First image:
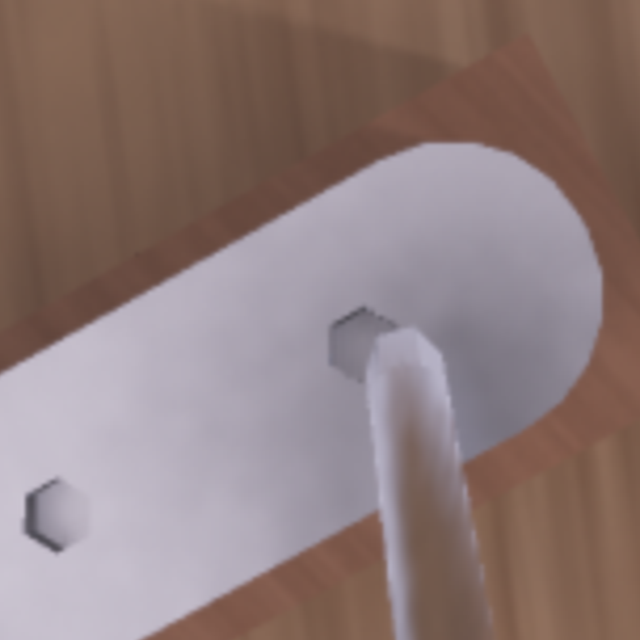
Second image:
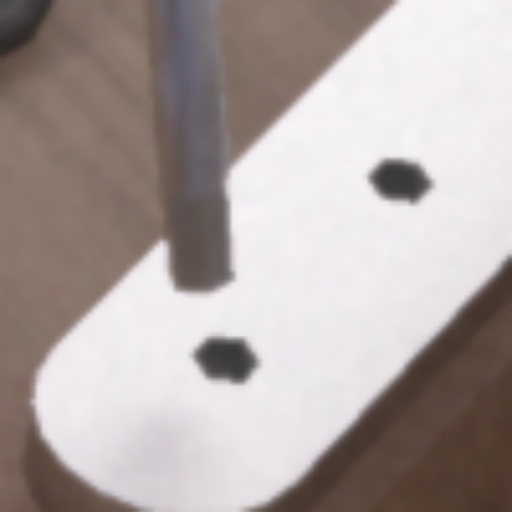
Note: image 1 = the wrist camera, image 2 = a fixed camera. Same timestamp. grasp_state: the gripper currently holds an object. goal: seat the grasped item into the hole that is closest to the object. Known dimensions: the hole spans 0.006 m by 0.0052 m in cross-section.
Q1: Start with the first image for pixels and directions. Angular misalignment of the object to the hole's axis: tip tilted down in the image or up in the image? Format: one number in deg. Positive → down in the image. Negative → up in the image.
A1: -18
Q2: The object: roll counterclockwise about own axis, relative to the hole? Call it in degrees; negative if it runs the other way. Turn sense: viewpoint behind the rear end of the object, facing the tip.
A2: -14
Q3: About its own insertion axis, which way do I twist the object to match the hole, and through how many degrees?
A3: Counterclockwise, through 14 degrees.
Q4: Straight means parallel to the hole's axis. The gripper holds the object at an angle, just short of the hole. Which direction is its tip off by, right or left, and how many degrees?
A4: Left, 4 degrees
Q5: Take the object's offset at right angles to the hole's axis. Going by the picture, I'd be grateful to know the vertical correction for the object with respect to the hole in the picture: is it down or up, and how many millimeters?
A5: Up, 1.4 mm
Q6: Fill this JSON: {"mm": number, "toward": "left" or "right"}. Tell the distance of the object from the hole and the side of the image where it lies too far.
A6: {"mm": 3.2, "toward": "right"}
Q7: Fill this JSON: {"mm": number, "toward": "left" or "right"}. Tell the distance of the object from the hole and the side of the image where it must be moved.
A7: {"mm": 3.2, "toward": "left"}
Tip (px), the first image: x=403, y=361
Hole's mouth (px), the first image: x=363, y=345
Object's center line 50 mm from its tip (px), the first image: x=440, y=611
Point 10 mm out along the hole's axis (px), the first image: x=359, y=341
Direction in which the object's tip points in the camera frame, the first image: [0.03, -0.41, 0.91]
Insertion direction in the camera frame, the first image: [0.10, -0.10, 0.99]
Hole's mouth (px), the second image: x=226, y=359
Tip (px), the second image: x=201, y=280
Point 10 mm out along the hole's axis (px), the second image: x=245, y=279
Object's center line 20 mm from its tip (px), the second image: x=186, y=74
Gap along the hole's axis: 9.6 mm
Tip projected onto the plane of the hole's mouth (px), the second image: x=183, y=357
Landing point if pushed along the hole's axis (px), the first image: x=405, y=363
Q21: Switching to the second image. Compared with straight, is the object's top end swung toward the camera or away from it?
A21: The top end is swung away from the camera.
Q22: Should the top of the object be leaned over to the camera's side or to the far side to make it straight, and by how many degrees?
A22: To the camera's side, 12 degrees.
